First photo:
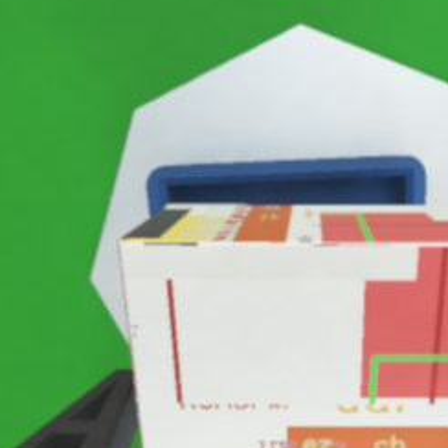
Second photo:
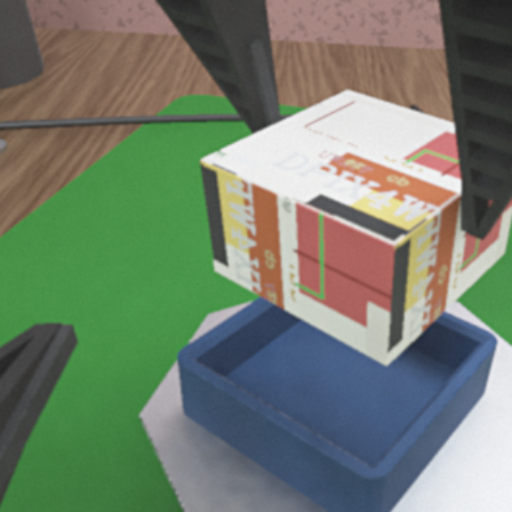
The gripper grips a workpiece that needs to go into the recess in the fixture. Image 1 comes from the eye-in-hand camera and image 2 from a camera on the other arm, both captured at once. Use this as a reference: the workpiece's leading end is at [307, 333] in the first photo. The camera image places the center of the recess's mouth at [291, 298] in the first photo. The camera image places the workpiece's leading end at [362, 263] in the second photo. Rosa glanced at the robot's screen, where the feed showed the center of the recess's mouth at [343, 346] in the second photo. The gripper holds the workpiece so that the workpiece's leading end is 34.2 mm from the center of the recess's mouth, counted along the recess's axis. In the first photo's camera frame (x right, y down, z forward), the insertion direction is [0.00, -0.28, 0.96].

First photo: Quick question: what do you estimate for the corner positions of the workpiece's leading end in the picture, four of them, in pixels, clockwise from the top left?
[172, 207], [443, 208], [423, 442], [191, 440]
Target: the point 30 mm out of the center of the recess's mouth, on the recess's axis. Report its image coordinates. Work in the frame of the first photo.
[288, 328]
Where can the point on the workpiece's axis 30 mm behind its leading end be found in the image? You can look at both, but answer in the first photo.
[306, 393]
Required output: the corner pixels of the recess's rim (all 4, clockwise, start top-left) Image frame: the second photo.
[194, 354], [324, 265], [482, 338], [371, 461]
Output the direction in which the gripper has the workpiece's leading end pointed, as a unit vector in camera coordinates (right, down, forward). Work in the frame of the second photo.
[-0.01, 0.80, 0.61]
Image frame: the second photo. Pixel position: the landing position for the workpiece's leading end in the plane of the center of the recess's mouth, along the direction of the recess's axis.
[354, 352]
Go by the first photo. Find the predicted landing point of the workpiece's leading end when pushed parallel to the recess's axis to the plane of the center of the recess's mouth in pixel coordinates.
[307, 298]
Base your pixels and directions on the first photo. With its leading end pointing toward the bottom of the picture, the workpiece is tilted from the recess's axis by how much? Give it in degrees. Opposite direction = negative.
-4.4
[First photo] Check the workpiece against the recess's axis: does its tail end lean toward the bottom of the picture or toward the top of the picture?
down
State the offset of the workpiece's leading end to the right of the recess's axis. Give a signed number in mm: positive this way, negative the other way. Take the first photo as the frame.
4.6
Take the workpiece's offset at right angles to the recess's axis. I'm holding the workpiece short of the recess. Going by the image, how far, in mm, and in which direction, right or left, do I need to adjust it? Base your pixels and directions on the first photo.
4.6 mm, left
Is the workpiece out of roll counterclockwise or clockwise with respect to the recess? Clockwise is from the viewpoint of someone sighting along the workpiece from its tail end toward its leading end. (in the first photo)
clockwise
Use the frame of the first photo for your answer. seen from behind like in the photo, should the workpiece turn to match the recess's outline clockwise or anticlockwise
anticlockwise
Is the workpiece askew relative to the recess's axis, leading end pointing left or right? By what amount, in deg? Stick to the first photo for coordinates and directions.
right, 0.4°
